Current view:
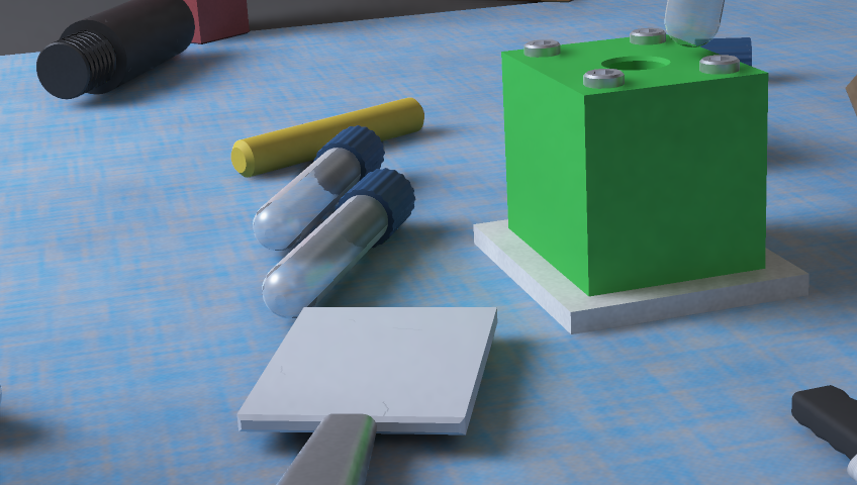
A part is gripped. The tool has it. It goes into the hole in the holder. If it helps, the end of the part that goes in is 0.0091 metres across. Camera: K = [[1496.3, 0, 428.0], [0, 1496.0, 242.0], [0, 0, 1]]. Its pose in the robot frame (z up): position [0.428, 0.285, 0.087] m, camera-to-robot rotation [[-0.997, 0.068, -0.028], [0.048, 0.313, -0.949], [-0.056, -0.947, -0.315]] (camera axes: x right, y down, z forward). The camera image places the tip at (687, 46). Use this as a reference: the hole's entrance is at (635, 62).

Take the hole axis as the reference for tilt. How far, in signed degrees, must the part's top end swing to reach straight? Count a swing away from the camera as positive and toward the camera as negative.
+3°
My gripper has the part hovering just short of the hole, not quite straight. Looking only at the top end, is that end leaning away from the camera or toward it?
Toward the camera.
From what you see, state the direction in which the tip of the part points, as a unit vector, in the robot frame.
[0.17, -0.09, -0.98]
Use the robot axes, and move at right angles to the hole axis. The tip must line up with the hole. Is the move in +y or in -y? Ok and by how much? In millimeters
4 mm +y
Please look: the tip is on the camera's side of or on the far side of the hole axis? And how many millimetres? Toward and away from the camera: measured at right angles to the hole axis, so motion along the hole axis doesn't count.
5 mm to the far side
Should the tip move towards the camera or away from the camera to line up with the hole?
towards
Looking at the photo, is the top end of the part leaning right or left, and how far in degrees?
Right, 11°
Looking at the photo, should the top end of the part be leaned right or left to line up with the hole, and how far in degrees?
Left, 11°
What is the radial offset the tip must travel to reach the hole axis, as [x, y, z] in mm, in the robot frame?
[9.2, 3.5, 0.0]
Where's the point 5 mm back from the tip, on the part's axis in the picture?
(693, 16)
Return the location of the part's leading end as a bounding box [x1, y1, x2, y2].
[681, 44, 692, 47]
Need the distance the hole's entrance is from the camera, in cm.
24.7 cm
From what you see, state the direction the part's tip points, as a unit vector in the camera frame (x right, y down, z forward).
[-0.12, 0.91, 0.39]
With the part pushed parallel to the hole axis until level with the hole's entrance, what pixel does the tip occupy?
(687, 55)
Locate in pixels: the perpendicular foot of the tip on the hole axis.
(635, 53)
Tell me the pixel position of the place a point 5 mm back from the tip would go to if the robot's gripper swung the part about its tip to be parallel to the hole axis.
(687, 15)
